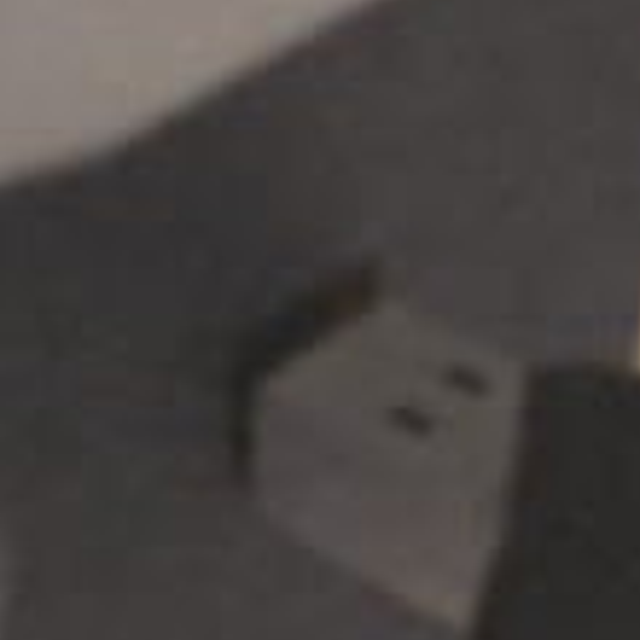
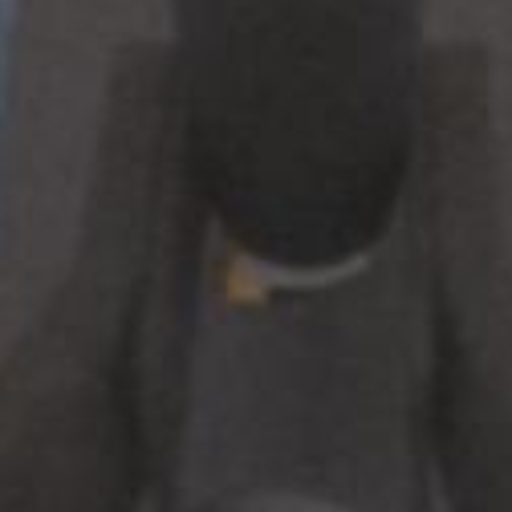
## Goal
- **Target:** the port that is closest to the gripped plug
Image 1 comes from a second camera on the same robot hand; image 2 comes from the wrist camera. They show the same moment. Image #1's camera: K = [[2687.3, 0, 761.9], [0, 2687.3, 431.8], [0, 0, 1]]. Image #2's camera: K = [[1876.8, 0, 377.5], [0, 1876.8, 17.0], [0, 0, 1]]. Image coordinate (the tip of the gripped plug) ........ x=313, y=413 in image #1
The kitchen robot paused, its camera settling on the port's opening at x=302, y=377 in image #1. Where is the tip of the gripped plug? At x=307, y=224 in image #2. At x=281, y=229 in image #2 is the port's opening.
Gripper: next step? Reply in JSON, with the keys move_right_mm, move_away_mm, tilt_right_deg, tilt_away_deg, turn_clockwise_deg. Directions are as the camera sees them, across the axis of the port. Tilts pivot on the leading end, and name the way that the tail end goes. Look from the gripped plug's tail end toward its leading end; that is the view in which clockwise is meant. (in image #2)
{"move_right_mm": -1.7, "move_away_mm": 0.0, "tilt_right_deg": -1, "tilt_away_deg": -1, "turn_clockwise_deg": 1}
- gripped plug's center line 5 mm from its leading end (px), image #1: x=415, y=468
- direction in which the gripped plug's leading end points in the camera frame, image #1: [-0.85, -0.42, 0.32]
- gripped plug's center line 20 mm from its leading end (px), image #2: x=302, y=108
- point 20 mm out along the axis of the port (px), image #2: x=267, y=122
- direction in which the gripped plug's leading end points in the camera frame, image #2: [-0.02, 0.40, 0.92]
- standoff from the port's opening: 0.0005 m
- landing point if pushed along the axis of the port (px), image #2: x=307, y=226
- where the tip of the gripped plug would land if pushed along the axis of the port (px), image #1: x=303, y=408
